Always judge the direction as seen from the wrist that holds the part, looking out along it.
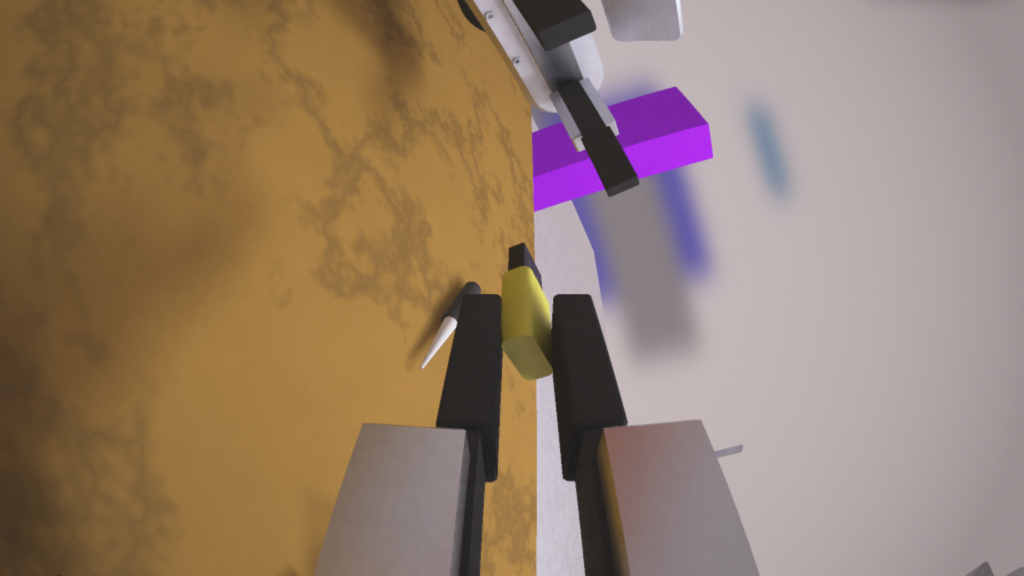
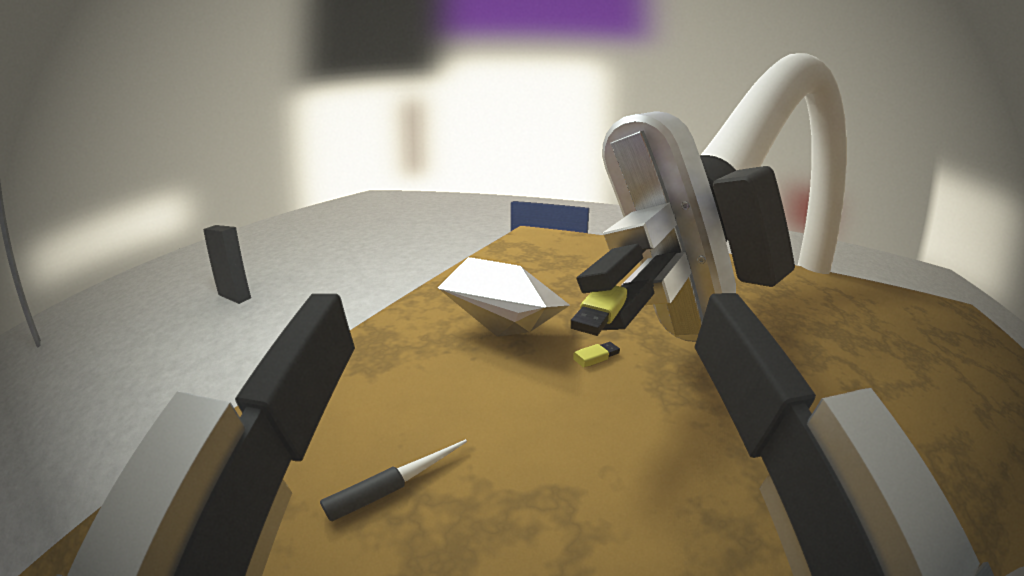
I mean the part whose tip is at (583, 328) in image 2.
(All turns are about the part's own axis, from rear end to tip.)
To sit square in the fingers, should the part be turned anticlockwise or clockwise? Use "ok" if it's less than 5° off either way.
Clockwise
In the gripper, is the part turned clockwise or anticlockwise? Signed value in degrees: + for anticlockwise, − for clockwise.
24
